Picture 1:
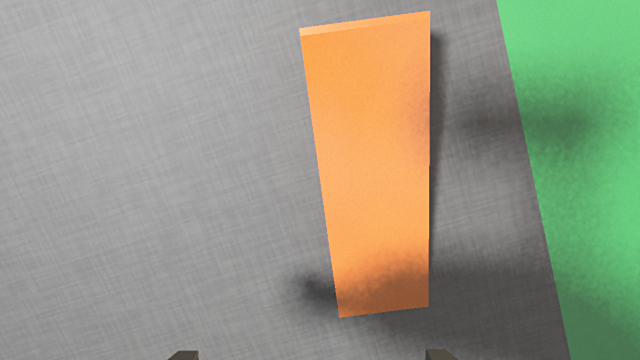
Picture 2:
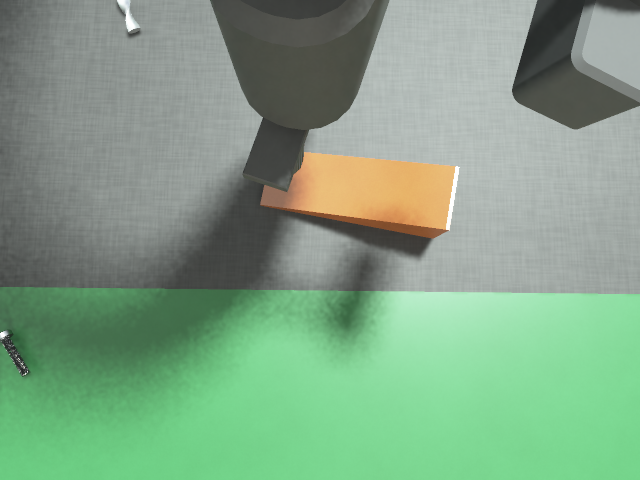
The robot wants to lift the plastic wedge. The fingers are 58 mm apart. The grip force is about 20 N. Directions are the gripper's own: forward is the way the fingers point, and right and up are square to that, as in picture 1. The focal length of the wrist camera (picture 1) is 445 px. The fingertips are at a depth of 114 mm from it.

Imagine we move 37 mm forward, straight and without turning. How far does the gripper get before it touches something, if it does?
All the way

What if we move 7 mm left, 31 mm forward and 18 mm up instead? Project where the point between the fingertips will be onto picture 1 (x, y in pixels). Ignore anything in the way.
(289, 245)

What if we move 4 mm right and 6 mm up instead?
(328, 333)
